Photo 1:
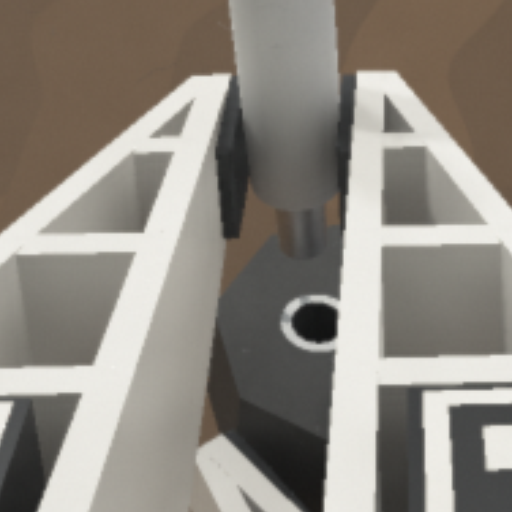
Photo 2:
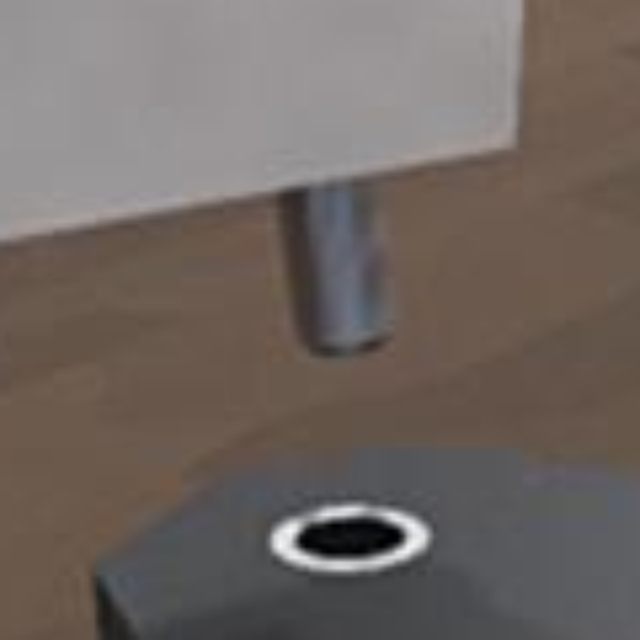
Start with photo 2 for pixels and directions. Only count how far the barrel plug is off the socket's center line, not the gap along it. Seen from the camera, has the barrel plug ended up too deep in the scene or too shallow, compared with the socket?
Too deep
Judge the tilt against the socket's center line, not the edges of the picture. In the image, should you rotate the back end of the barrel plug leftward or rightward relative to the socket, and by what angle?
Rightward, 6°
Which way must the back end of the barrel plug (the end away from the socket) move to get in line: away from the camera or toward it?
Toward it
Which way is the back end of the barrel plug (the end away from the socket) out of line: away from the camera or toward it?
Away from the camera
